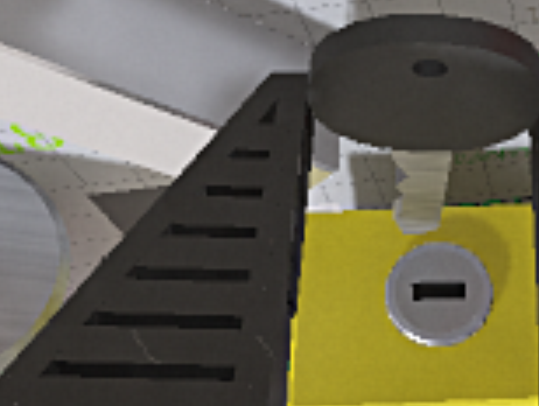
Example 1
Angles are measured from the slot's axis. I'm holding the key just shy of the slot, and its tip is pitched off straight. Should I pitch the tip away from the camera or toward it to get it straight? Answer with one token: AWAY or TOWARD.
TOWARD
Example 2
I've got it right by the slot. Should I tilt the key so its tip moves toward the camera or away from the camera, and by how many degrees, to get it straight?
Tip toward the camera, 7°
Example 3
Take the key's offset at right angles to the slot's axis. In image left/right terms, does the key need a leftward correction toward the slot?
No
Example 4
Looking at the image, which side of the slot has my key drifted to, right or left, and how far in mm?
Left, 4.0 mm
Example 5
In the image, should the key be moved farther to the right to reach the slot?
Yes
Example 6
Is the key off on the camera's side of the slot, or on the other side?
the other side
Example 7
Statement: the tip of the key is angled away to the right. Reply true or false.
false
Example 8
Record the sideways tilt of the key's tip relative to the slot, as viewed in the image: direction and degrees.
Left, 4°
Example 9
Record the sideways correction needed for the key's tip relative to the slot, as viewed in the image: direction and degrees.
Right, 4°
